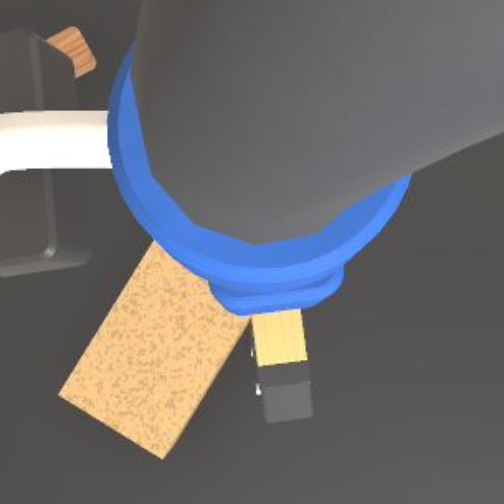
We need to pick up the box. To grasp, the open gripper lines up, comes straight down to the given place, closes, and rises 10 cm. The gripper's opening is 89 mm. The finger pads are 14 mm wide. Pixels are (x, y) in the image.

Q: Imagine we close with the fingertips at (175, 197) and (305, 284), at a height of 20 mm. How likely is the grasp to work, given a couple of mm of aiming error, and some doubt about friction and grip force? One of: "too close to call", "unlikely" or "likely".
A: too close to call
